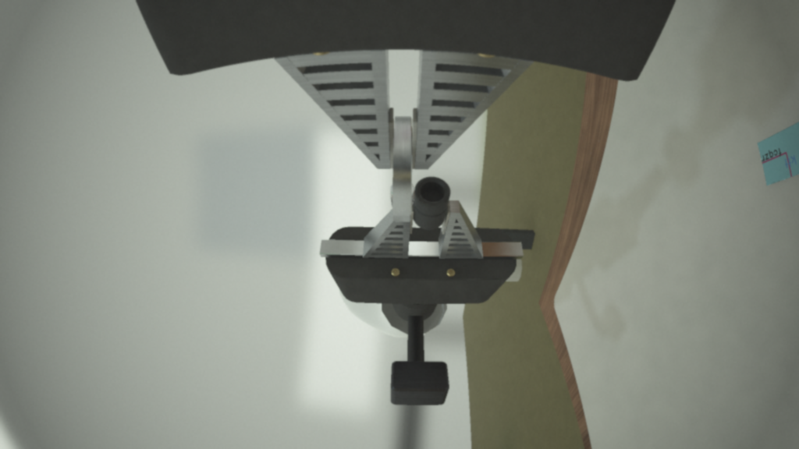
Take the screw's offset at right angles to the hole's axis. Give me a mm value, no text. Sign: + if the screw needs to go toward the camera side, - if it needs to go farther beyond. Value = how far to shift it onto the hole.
-8.4
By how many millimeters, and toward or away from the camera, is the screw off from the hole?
8.4 mm toward the camera.
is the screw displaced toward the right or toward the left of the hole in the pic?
toward the left
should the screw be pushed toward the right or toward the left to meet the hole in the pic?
toward the right
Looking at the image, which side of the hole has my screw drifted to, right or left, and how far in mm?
Left, 12.9 mm
